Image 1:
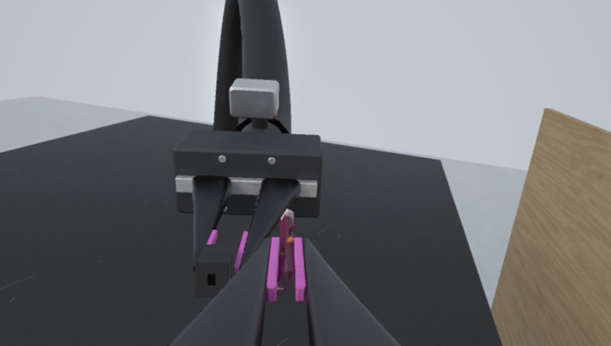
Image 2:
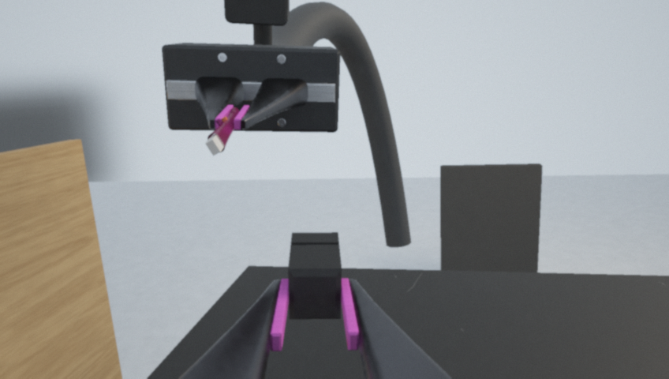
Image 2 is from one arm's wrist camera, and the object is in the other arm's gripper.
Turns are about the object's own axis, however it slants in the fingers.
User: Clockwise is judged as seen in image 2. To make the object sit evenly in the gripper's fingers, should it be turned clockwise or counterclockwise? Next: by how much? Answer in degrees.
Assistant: 30.1° clockwise
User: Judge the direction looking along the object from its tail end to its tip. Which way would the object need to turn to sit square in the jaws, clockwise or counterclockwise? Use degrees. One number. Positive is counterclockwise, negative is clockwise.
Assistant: 30.1
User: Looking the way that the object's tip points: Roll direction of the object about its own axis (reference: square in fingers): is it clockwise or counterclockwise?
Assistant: Clockwise
